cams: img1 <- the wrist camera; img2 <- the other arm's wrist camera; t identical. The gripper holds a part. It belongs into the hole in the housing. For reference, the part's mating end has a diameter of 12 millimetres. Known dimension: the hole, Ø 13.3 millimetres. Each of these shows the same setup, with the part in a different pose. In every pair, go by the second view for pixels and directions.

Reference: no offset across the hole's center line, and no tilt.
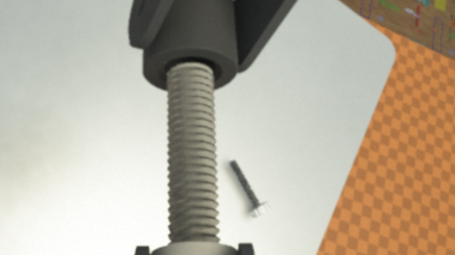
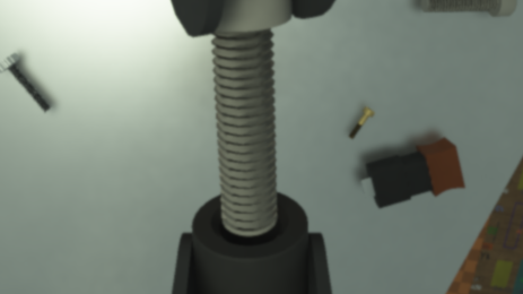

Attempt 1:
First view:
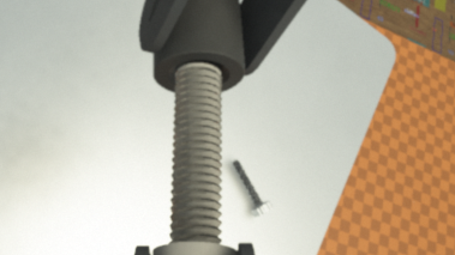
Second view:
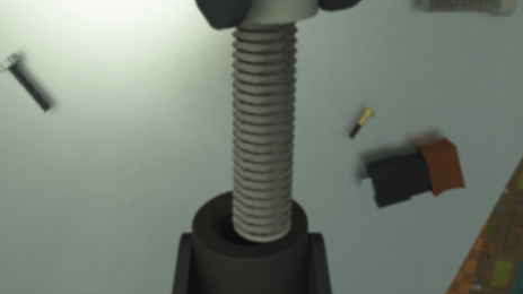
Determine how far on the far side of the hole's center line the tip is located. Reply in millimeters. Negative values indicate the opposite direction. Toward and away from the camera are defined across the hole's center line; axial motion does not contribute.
-5.0
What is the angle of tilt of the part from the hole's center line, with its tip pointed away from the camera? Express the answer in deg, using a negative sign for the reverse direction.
-1
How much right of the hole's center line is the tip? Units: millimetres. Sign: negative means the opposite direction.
2.5

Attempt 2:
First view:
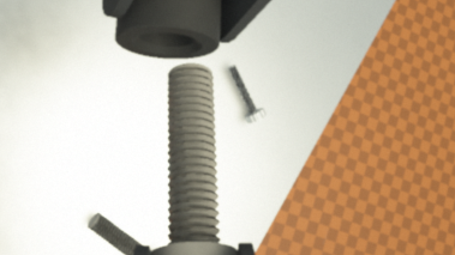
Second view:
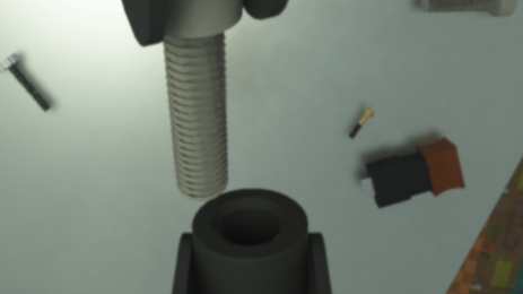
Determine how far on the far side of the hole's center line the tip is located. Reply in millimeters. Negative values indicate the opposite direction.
10.9
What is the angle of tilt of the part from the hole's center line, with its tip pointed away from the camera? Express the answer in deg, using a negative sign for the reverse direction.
14
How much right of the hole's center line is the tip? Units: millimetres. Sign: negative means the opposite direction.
-9.9
